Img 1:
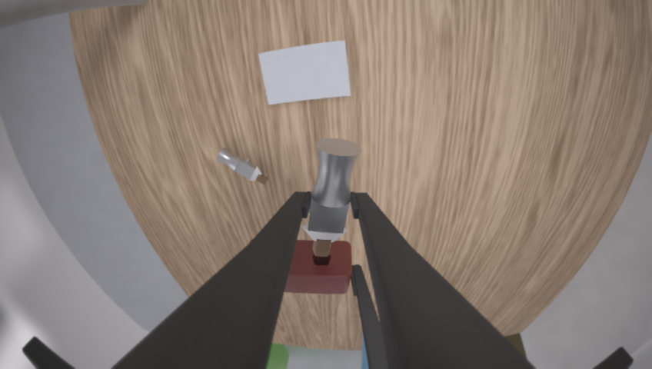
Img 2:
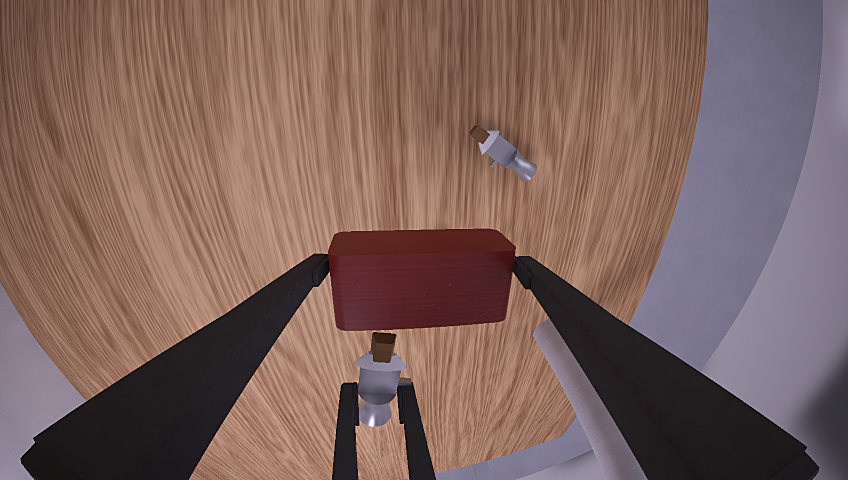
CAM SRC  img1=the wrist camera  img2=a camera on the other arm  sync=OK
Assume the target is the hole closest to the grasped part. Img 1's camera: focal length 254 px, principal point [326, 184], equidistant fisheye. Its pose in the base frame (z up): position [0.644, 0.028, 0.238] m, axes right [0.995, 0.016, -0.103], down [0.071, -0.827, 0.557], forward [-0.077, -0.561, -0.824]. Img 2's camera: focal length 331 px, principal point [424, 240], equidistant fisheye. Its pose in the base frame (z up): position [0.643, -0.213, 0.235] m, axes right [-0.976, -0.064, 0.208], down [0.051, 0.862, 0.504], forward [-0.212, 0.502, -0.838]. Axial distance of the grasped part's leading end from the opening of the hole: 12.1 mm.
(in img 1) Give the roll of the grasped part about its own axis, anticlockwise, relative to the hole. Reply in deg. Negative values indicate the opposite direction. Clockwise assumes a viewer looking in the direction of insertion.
2

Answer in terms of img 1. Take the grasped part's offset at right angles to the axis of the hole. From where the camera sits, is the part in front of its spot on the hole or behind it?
in front

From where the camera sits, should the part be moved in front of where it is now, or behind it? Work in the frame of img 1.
behind

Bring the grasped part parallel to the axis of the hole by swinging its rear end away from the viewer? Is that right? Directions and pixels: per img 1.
No

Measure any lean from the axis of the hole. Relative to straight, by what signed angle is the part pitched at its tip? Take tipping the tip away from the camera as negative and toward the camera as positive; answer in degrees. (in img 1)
+13°

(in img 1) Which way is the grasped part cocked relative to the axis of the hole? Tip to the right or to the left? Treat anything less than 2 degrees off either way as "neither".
Left
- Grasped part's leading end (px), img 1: [321, 252]
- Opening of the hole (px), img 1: [321, 259]
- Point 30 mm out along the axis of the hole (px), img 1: [320, 235]
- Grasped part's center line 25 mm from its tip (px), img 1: [326, 224]
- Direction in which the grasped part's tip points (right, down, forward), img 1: [-0.13, 0.84, 0.52]
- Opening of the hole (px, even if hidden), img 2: [383, 314]
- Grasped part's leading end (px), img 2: [384, 338]
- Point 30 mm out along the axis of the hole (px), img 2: [386, 364]
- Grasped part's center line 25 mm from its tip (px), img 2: [380, 368]
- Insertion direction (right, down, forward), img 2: [0.02, -0.94, -0.34]
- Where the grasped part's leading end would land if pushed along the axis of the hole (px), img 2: [383, 316]
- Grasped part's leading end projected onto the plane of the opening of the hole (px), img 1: [321, 261]

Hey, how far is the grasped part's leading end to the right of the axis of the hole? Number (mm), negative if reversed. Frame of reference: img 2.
-0.2

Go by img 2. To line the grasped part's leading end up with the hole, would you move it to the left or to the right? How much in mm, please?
0.2 mm right

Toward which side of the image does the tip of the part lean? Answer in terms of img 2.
Right

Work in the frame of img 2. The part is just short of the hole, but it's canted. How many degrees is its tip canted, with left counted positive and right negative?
-7°

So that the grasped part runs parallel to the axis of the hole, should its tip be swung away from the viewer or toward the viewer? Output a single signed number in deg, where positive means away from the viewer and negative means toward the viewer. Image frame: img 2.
13

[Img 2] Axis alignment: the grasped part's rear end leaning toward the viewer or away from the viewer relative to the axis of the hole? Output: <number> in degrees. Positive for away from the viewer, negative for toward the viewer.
13
